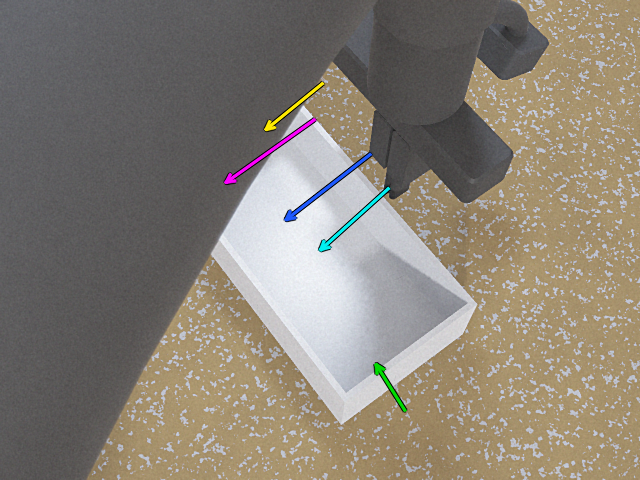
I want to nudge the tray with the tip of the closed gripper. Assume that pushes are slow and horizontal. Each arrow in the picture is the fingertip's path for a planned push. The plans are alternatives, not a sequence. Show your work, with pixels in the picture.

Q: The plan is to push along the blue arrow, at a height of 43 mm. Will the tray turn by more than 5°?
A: Center of mass: [312, 253]
Path: [370, 154] to [286, 219]
Looking along the push, its line passes 22 mm right of the center of mass.
Pushing on the right turns it counterclockwise.
Answer: Yes.

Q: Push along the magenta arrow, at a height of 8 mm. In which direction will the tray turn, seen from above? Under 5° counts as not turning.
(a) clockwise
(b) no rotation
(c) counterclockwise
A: Center of mass: [312, 253]
Path: [314, 119] to [226, 182]
Looking along the push, its line passes 87 mm right of the center of mass.
Pushing on the right turns it counterclockwise.
Answer: c

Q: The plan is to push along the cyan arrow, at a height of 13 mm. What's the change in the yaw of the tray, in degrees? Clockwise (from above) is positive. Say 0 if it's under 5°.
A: Center of mass: [312, 253]
Path: [388, 188] to [320, 249]
The line of the push goes through the center of mass.
That leaves almost no lever to turn it.
Answer: 0
